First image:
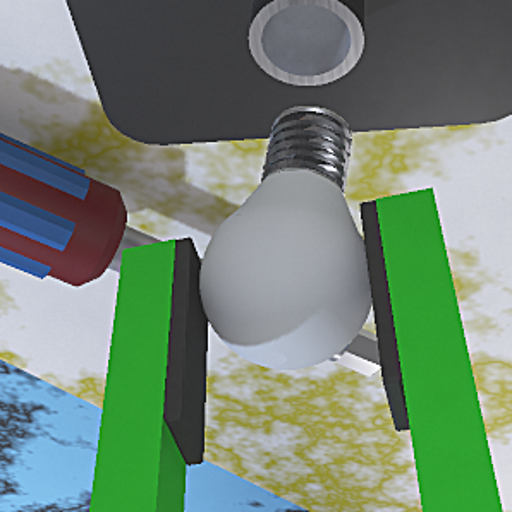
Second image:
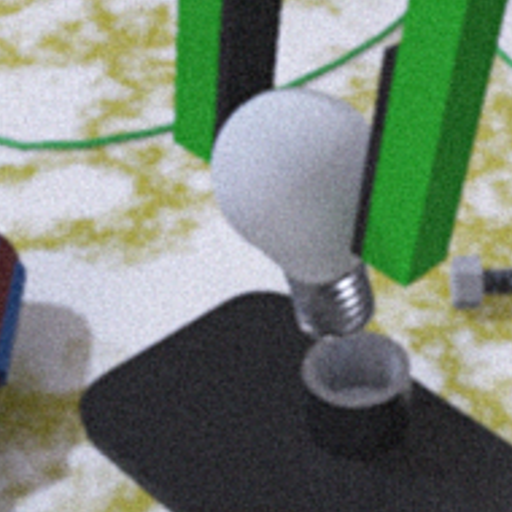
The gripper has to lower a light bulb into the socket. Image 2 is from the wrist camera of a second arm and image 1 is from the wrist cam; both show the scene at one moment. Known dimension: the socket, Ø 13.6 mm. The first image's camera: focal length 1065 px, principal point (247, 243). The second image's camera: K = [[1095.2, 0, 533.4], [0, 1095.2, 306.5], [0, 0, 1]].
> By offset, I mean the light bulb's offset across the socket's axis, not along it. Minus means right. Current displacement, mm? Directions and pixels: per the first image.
-1.7 mm

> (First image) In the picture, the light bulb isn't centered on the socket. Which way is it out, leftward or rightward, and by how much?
Rightward, 1.7 mm

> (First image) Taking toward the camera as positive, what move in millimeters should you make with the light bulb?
4.4 mm

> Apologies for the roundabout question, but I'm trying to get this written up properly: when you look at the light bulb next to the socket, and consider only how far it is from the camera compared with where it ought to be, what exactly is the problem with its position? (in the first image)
It's too far from the camera

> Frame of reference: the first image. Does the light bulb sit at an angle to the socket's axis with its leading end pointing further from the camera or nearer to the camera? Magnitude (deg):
nearer, 7.9°

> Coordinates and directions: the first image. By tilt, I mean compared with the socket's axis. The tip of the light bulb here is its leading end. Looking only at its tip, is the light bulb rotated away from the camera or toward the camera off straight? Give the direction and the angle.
Toward the camera, 7.9°

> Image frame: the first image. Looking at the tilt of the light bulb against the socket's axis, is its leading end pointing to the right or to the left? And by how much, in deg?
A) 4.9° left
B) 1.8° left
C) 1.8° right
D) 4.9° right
D

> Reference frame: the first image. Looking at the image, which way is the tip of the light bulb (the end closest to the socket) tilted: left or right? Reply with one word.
right

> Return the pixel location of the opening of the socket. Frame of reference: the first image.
(306, 41)

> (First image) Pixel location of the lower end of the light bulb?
(312, 130)

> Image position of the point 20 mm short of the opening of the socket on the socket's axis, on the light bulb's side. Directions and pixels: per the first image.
(300, 130)

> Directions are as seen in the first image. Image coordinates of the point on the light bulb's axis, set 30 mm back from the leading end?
(282, 307)

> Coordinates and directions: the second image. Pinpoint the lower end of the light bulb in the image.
(338, 314)

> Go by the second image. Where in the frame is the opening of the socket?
(357, 366)

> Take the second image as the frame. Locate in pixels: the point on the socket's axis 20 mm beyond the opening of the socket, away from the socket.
(355, 272)

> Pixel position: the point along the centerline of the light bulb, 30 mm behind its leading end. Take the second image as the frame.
(294, 150)

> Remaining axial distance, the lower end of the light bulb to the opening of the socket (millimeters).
15.1 mm

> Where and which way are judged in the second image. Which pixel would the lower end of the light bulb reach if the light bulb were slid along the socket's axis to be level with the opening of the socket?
(340, 384)

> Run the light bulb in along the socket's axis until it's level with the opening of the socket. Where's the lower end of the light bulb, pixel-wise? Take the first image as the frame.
(315, 64)
